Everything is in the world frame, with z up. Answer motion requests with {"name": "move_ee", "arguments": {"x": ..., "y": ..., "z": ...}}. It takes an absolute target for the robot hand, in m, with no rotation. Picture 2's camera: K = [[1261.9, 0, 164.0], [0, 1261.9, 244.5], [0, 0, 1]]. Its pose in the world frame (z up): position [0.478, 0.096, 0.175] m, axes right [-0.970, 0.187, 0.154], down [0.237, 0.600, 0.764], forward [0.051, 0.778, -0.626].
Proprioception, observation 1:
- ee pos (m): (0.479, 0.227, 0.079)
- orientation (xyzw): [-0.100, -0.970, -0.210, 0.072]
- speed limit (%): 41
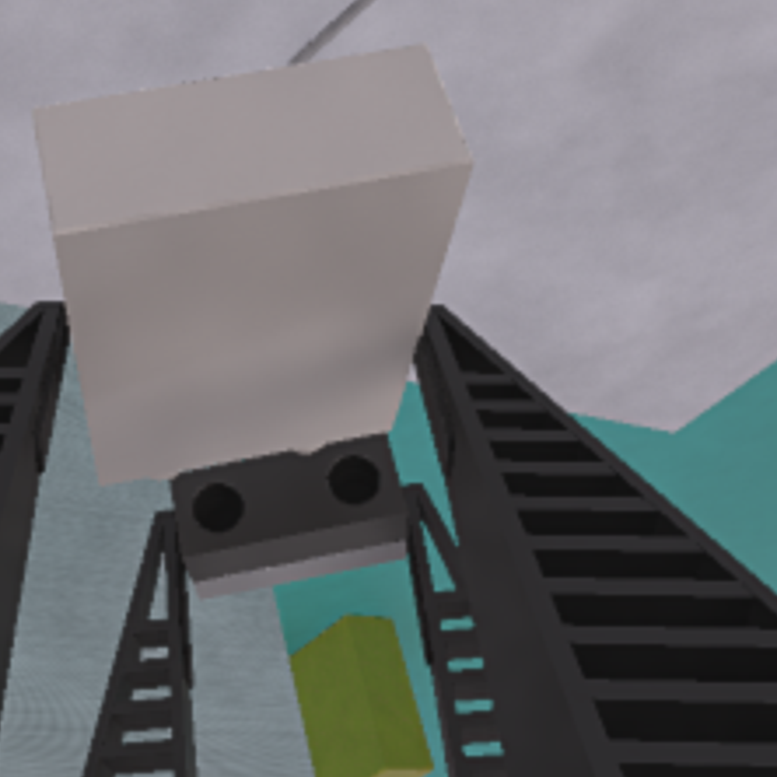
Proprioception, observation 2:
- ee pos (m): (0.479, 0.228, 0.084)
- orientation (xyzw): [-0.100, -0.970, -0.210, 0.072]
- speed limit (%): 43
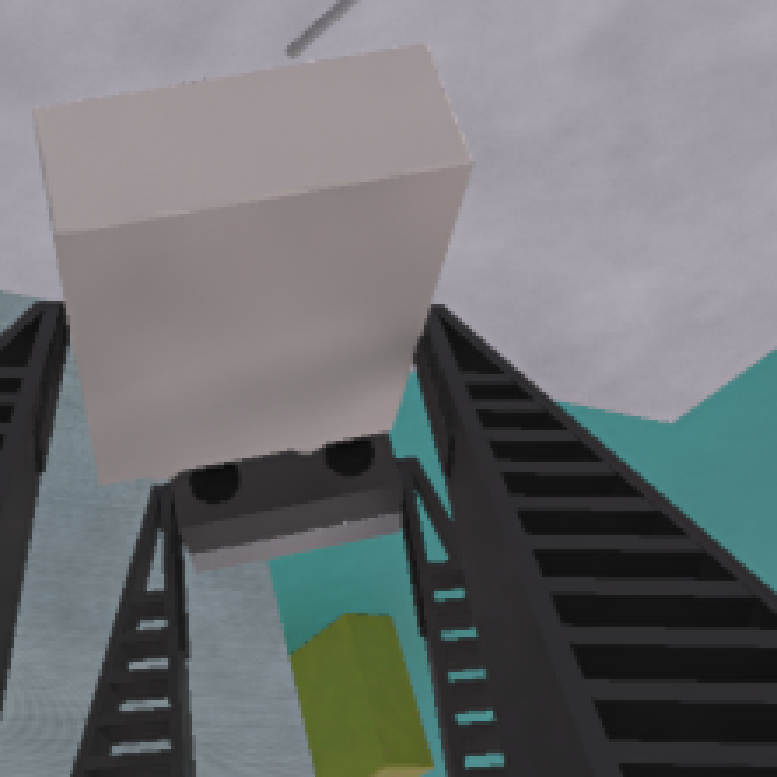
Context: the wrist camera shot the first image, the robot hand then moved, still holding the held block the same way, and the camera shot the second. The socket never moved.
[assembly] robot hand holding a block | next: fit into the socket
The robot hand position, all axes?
(0.479, 0.228, 0.084)
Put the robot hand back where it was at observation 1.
{"name": "move_ee", "arguments": {"x": 0.479, "y": 0.227, "z": 0.079}}
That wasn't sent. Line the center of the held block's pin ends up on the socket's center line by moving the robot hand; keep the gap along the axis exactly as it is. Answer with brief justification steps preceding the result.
Now at (0.479, 0.228, 0.084)
Move by (-0.007, 0.000, 0.000)
x: 0.479 - 0.007 = 0.472
y: 0.228 + 0.000 = 0.228
z: 0.084 + 0.000 = 0.084
Final answer: {"name": "move_ee", "arguments": {"x": 0.472, "y": 0.228, "z": 0.084}}
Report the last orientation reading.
[-0.100, -0.970, -0.210, 0.072]
